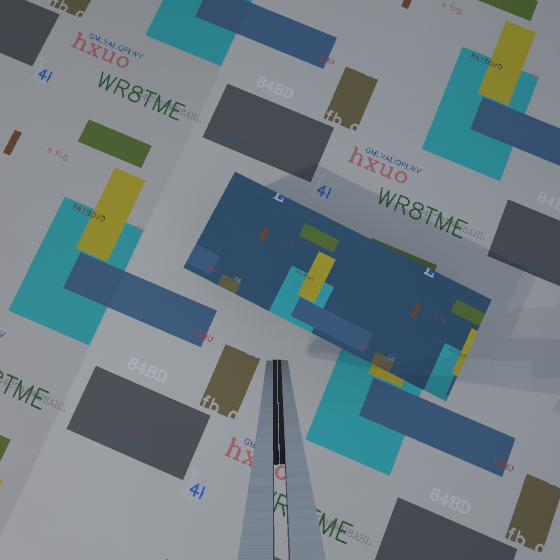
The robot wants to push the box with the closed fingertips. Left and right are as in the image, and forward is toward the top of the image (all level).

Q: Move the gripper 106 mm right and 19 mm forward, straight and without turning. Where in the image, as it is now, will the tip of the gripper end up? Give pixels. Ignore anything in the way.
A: (524, 318)

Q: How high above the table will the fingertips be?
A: 15 mm

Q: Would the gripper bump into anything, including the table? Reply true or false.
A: true

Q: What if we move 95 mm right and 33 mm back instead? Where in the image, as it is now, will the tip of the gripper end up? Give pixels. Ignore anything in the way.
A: (506, 447)

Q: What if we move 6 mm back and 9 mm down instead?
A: (277, 376)

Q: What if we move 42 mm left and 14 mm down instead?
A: (186, 359)

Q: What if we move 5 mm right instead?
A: (289, 365)
